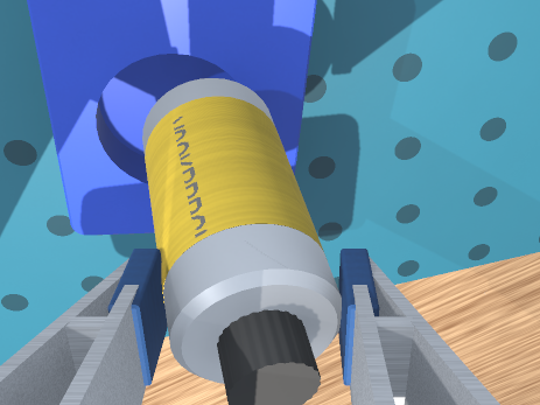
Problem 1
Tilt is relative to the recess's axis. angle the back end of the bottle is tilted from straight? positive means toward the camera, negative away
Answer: -2°
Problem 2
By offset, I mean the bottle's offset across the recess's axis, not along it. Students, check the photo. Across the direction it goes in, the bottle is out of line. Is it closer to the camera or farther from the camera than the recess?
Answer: Closer
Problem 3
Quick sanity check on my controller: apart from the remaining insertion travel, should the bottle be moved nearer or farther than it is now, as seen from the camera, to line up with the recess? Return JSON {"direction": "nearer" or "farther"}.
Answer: {"direction": "farther"}
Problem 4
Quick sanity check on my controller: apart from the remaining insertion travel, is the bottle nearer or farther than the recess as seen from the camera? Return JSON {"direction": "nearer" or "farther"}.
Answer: {"direction": "nearer"}
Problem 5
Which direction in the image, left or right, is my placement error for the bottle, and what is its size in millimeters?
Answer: Right, 8.5 mm
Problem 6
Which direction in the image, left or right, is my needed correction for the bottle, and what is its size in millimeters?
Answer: Left, 8.5 mm
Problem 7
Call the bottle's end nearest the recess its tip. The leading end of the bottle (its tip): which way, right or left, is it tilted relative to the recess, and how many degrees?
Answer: Left, 4°
